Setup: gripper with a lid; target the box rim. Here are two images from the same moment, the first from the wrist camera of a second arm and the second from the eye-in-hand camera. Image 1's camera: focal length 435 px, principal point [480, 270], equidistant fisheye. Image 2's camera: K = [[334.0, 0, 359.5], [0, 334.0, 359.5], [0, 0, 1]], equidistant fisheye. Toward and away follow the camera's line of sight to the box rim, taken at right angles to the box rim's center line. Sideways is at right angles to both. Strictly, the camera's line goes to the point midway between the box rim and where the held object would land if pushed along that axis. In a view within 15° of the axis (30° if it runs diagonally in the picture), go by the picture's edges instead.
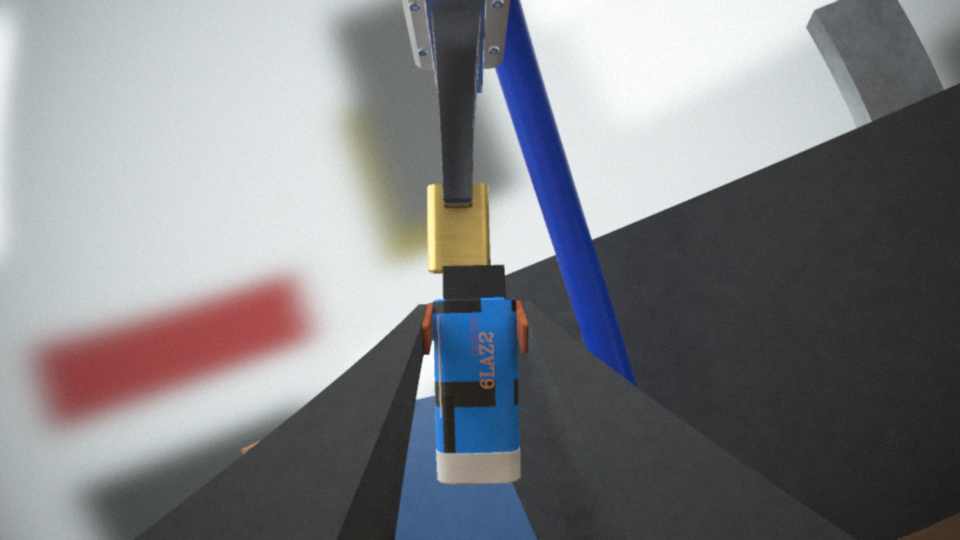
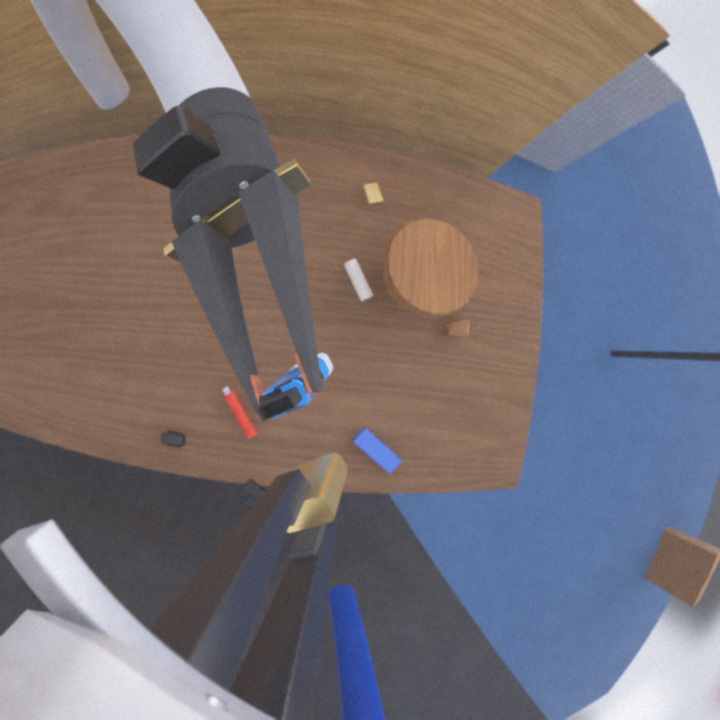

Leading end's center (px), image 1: [459, 271]
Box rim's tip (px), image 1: [473, 266]
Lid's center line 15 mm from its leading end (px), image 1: [458, 230]
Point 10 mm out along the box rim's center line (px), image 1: [472, 232]
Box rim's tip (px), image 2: [275, 407]
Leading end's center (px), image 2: [320, 469]
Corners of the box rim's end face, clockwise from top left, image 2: [255, 408], [289, 392], [297, 406], [262, 421]
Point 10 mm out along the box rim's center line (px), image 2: [266, 417]
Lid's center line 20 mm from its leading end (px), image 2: [309, 497]
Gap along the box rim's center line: 2.4 mm
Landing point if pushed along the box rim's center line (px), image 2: [322, 466]
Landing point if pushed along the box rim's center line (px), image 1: [459, 278]
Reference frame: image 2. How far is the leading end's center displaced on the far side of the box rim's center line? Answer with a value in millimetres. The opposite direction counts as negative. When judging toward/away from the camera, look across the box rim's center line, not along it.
12.5
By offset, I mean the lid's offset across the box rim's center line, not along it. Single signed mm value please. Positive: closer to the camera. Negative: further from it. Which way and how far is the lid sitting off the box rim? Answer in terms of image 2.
-12.5
